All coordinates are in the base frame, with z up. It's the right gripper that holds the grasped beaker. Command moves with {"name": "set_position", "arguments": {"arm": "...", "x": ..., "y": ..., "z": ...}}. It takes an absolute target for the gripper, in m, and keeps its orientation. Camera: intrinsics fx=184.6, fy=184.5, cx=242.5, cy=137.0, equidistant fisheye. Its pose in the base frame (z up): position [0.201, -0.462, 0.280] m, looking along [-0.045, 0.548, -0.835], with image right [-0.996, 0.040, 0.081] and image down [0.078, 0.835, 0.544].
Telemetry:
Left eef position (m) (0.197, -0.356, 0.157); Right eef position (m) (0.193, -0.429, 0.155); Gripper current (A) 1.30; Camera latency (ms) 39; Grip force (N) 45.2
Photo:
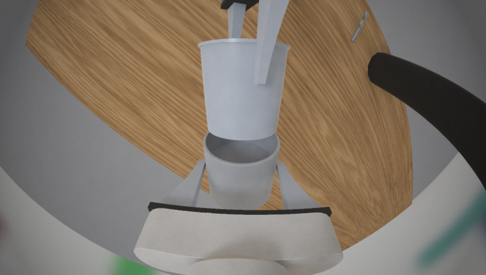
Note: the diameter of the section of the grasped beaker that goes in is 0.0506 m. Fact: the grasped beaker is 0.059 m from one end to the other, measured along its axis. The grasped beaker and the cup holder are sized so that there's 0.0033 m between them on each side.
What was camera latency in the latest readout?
39 ms
